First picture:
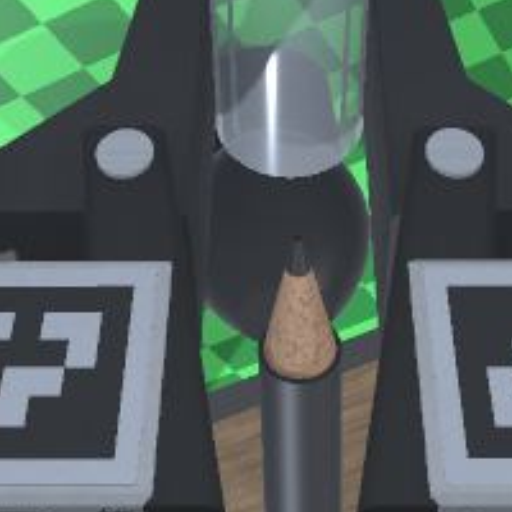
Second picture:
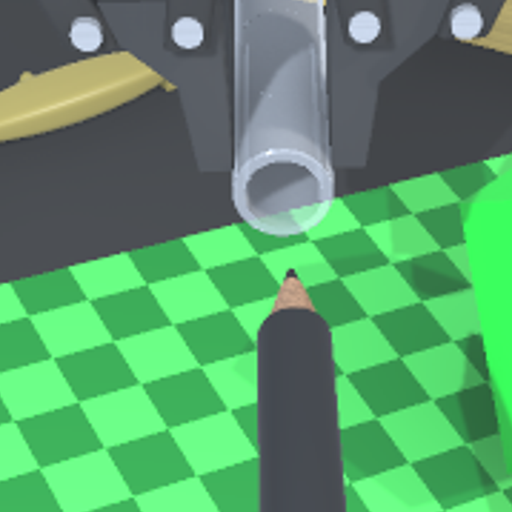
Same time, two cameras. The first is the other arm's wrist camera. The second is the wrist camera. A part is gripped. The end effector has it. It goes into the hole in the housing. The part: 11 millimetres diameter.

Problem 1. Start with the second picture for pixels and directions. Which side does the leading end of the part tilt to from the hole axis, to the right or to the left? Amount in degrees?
left, 1°

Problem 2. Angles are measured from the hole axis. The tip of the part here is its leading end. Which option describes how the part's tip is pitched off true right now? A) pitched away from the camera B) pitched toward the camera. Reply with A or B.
A

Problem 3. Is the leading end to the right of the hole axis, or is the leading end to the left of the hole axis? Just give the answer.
right

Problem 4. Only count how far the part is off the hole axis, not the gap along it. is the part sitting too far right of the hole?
yes

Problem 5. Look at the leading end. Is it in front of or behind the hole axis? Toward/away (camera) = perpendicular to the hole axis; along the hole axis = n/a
in front
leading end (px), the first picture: (297, 238)
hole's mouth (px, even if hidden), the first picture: (289, 119)
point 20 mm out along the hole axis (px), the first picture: (289, 226)
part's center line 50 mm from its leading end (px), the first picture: (302, 497)
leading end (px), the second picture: (290, 271)
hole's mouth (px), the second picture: (283, 195)
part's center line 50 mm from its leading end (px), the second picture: (300, 472)
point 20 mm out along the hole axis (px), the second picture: (285, 276)
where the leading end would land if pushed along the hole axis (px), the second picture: (288, 188)
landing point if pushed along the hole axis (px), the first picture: (298, 128)
